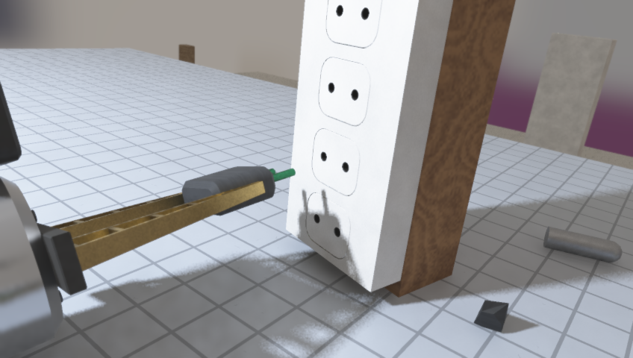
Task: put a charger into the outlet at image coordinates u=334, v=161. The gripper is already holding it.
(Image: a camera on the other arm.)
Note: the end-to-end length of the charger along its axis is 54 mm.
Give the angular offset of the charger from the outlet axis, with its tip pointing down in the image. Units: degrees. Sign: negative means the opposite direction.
-7
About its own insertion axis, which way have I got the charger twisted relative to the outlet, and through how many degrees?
Counterclockwise, through 18 degrees.
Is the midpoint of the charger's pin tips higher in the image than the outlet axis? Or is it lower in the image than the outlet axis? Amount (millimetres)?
Lower, 1 mm
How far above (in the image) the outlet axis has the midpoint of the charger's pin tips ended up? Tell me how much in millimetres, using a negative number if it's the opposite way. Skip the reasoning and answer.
-1
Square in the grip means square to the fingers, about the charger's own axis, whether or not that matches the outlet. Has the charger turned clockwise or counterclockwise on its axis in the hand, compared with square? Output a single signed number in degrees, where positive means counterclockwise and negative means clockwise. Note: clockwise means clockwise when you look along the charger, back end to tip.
-2
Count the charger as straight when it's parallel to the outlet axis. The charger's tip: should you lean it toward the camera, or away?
toward
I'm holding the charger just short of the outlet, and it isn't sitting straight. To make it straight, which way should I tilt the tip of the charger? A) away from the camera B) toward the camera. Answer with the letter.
B
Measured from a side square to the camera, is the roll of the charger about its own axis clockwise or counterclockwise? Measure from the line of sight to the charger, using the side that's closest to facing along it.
Clockwise
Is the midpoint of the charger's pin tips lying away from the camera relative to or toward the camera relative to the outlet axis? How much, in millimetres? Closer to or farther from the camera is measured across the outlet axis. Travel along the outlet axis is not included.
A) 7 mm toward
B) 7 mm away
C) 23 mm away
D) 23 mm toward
C
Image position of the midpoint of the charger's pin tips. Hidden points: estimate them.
(283, 171)
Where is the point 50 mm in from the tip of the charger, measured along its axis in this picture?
(204, 196)
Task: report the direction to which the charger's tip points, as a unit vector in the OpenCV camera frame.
[0.74, -0.26, 0.62]
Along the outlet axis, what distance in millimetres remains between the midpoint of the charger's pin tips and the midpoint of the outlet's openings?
19 mm
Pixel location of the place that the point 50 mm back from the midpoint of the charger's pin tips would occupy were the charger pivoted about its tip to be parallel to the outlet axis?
(200, 184)
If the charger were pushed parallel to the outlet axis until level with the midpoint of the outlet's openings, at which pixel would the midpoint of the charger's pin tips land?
(310, 167)
